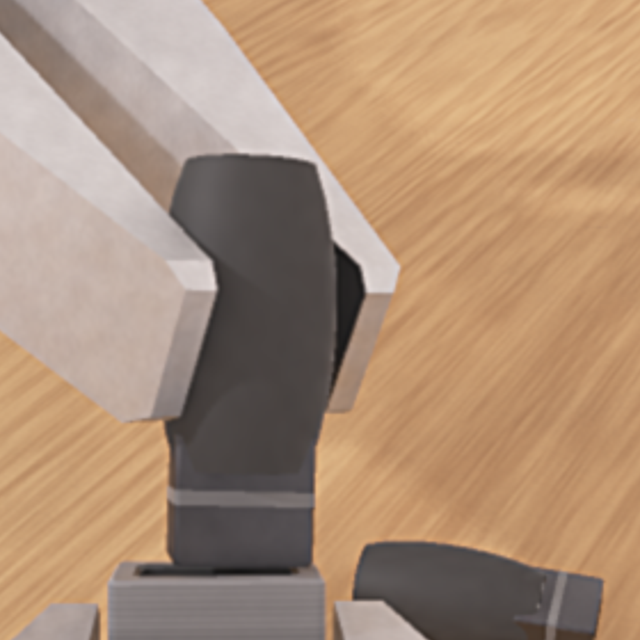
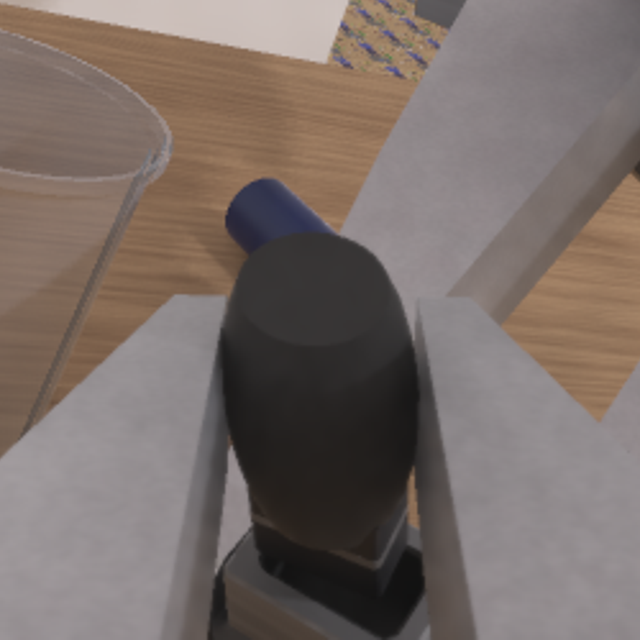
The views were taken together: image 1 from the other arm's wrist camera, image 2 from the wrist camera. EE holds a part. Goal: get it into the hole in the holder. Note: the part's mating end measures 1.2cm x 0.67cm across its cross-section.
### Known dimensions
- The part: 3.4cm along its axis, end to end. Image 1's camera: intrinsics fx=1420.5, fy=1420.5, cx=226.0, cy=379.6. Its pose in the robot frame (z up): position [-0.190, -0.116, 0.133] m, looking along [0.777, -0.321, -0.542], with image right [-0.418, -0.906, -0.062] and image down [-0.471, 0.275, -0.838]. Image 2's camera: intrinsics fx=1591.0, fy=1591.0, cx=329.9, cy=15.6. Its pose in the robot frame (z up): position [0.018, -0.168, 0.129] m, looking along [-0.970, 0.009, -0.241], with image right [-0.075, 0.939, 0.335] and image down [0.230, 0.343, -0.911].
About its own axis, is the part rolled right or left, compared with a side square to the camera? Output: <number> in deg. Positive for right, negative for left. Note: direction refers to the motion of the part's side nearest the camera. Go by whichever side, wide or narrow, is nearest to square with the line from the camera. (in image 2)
-29
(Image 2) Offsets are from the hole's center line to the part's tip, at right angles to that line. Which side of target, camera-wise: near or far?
Far.
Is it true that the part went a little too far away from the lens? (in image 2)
Yes
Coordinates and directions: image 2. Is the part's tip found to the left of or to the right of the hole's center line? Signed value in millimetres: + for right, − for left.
-1.3
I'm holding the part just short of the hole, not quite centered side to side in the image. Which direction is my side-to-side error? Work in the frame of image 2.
Leftward.
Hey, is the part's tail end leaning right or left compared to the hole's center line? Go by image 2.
Left
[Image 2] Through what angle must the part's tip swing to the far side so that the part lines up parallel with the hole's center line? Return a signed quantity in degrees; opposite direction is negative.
+1
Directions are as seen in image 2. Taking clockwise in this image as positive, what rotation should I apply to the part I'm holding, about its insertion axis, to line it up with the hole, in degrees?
+7°
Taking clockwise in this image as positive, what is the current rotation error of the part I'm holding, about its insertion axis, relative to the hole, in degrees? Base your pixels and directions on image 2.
-7°
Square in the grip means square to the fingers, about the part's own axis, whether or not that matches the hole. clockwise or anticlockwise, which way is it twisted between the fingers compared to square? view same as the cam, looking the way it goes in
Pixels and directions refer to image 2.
clockwise
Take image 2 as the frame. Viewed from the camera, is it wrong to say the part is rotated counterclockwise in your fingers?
Yes
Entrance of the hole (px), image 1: (216, 569)
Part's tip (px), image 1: (238, 562)
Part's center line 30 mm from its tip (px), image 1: (249, 210)
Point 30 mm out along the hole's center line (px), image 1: (213, 218)
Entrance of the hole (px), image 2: (347, 563)
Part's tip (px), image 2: (331, 544)
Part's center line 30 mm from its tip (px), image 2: (315, 322)
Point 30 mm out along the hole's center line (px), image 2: (348, 350)
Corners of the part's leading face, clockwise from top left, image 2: (289, 491), (407, 538), (377, 601), (256, 550)
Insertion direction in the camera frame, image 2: [0.00, 0.75, 0.66]
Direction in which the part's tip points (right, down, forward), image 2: [0.04, 0.76, 0.65]
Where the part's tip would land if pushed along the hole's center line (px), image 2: (331, 548)
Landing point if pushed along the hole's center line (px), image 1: (238, 570)
